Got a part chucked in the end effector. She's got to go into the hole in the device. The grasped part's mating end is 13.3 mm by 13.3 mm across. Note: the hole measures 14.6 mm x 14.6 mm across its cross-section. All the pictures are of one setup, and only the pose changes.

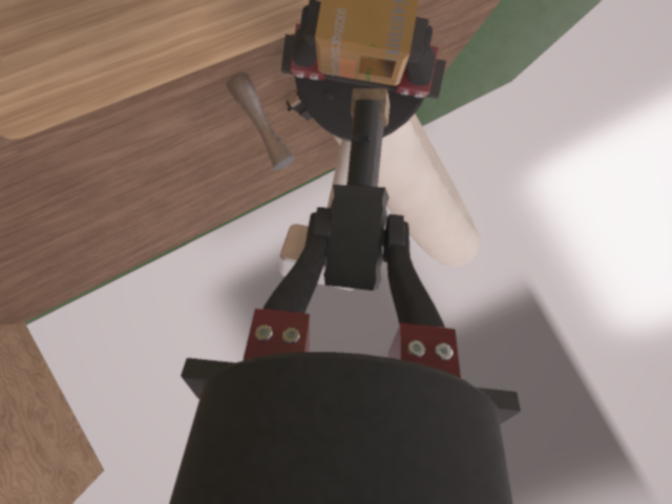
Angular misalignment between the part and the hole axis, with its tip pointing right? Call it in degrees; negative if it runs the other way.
-3.9

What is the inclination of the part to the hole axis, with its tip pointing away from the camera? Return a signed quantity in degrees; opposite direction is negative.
0.7

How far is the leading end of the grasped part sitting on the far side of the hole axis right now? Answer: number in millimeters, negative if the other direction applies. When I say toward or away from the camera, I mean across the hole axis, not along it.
-3.3

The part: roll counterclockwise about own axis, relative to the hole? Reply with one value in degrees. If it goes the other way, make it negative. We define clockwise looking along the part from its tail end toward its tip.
11.9

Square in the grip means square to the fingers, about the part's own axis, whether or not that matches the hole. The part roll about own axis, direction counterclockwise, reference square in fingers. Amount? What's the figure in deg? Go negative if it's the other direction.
11.9
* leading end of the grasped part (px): [371, 96]
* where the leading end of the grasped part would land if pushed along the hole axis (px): [377, 63]
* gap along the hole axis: 13.4 mm

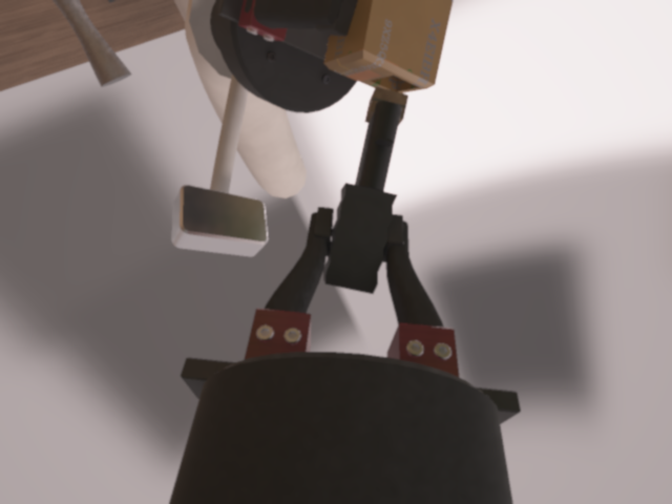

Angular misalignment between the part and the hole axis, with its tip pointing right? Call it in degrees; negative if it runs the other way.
1.1

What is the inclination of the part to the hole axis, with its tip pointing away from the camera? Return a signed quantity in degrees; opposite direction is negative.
7.1

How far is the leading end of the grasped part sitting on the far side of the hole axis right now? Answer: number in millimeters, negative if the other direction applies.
-2.9

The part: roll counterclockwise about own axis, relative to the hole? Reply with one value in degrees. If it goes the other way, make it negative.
30.9

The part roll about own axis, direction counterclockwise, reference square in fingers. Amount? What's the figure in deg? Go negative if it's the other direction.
-4.9
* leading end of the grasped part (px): [388, 96]
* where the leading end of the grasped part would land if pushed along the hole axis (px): [391, 81]
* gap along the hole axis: 6.0 mm

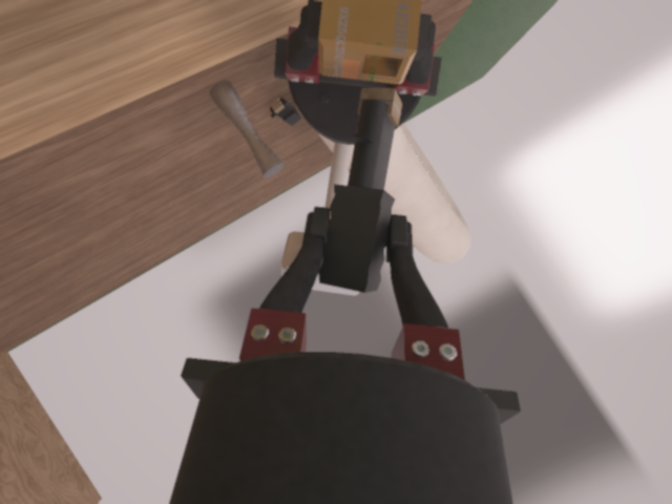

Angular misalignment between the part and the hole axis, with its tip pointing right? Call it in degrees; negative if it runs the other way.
4.3

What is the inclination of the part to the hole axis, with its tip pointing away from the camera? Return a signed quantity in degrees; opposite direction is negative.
-2.5

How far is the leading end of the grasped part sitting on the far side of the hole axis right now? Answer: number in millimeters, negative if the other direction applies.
-1.0

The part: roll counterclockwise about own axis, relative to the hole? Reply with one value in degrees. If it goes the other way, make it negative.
22.3

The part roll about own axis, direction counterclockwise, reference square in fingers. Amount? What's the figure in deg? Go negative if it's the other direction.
20.3
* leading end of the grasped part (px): [382, 95]
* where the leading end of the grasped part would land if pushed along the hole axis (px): [385, 65]
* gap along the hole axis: 12.0 mm

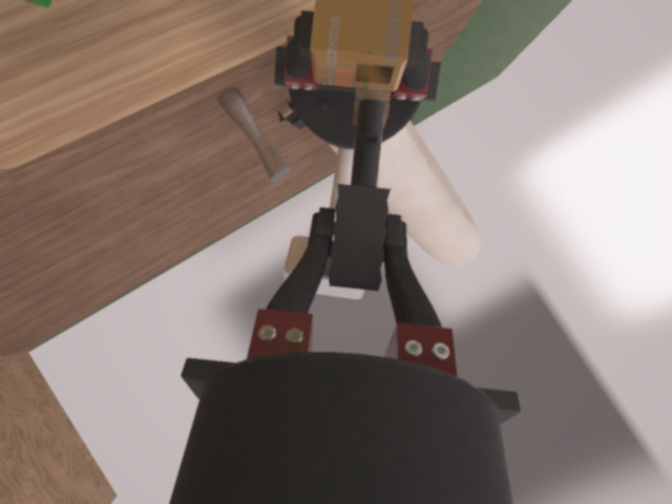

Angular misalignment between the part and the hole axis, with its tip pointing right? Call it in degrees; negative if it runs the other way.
0.0

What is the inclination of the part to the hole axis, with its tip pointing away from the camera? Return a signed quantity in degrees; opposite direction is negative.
0.0

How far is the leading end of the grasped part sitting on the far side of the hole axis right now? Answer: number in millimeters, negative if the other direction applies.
0.0

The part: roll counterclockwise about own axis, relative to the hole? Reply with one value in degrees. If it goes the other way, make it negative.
0.0

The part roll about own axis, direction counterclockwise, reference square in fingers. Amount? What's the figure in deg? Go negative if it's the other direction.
0.0
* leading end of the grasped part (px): [371, 96]
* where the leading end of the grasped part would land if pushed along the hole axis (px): [374, 74]
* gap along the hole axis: 8.8 mm

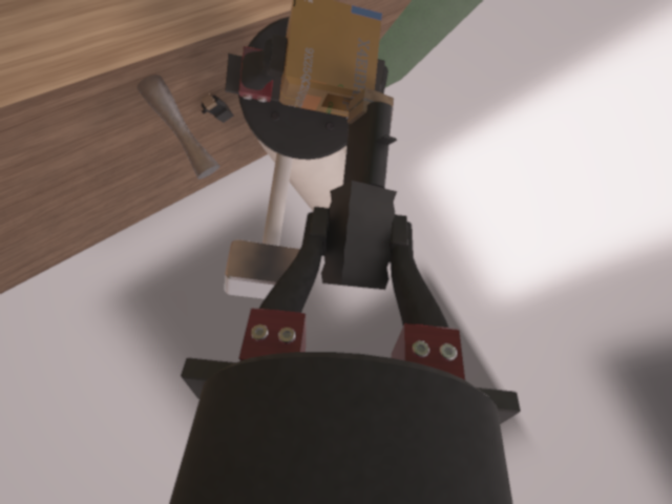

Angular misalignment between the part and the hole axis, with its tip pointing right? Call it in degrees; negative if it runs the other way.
0.1

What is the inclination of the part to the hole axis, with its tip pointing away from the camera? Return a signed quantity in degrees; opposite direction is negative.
3.4

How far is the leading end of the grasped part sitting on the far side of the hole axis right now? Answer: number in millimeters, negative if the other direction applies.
-9.1

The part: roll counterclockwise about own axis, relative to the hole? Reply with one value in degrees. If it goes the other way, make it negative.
-10.7

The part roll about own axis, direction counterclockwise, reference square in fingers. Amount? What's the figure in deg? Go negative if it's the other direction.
-24.5
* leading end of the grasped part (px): [371, 98]
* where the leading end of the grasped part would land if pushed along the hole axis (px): [371, 97]
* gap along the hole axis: 0.7 mm

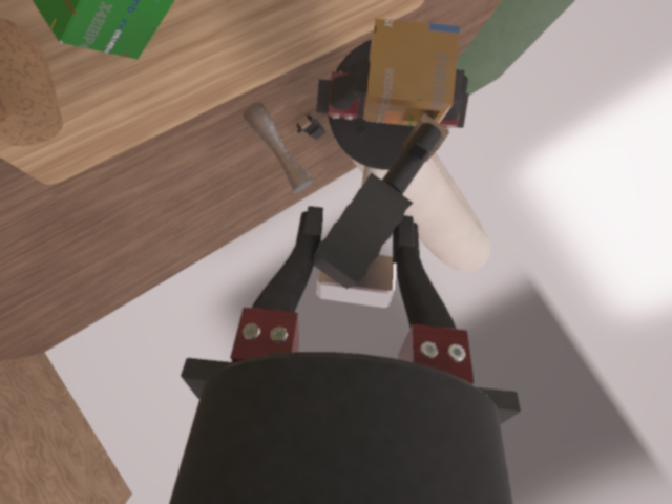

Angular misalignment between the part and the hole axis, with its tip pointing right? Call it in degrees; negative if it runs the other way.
24.5

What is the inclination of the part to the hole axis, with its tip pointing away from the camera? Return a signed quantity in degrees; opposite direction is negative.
21.7

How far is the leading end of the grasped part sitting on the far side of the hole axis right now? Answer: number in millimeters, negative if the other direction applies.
-7.7

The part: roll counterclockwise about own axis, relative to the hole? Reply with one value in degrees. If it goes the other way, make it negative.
-6.0

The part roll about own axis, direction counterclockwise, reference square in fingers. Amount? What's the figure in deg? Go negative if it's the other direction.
-10.2
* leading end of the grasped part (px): [431, 130]
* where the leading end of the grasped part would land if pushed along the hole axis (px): [433, 109]
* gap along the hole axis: 9.4 mm

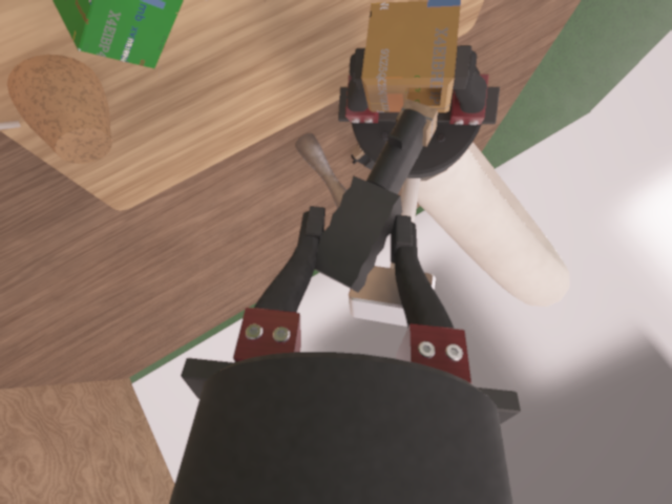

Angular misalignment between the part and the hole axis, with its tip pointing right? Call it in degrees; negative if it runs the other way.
20.8

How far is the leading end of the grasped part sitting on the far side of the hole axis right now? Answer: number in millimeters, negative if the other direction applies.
-4.7

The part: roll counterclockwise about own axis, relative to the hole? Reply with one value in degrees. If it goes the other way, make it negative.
1.1

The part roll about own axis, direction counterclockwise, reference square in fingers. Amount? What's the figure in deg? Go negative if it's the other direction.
13.6
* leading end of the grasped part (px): [422, 113]
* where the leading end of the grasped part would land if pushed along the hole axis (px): [424, 90]
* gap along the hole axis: 9.8 mm

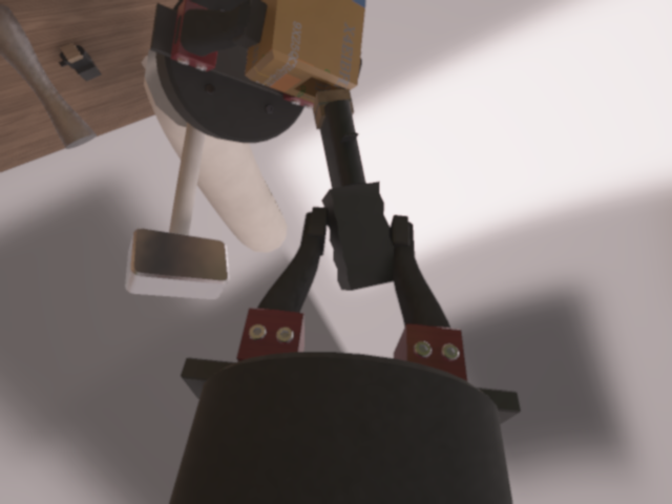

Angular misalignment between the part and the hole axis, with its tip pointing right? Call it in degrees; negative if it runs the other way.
-17.0

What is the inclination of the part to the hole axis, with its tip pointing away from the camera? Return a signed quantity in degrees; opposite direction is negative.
2.2

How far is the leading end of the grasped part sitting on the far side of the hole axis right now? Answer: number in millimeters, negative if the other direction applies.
0.9

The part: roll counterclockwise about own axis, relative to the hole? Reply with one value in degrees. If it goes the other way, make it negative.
23.0

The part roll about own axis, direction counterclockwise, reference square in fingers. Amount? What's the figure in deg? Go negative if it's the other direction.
-11.2
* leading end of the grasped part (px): [330, 98]
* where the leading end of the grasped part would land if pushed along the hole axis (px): [330, 92]
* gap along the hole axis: 2.4 mm
